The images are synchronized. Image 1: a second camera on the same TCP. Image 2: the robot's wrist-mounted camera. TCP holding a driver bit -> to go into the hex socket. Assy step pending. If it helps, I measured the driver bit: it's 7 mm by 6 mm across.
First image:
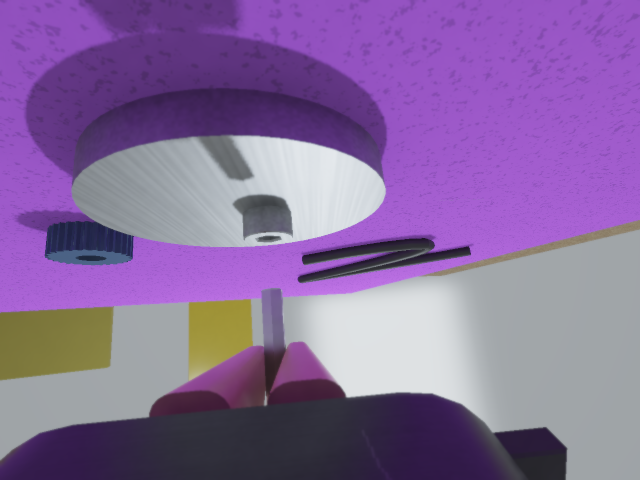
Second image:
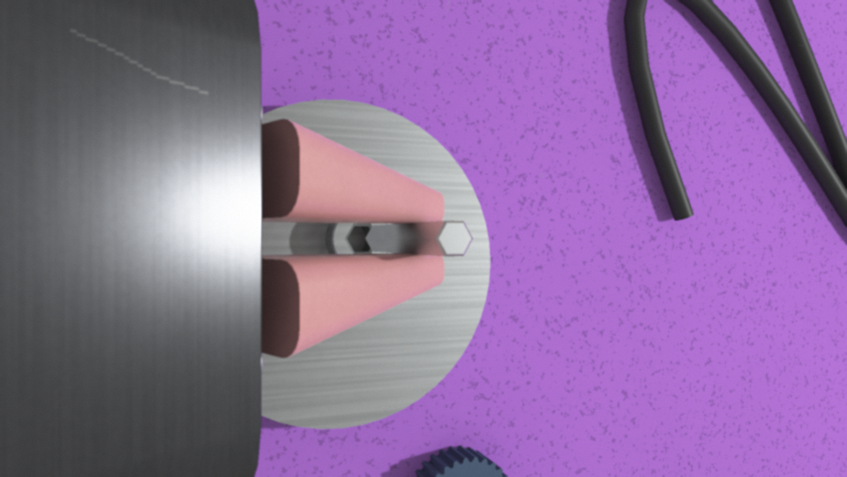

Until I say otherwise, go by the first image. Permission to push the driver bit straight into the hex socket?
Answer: Yes. It's lined up and straight, so push it straight in.
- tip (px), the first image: (271, 289)
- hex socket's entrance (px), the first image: (268, 239)
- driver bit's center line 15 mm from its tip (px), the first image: (274, 339)
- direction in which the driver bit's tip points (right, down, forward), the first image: [-0.09, -0.96, 0.25]
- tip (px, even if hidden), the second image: (379, 238)
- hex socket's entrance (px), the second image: (362, 239)
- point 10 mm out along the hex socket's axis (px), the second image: (372, 239)
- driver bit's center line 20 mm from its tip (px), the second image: (407, 238)
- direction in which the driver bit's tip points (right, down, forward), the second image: [-0.35, 0.00, 0.94]
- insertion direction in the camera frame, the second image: [-0.35, 0.00, 0.94]
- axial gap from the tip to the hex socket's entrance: 16.1 mm
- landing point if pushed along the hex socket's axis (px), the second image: (361, 238)
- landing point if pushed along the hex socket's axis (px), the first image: (269, 238)
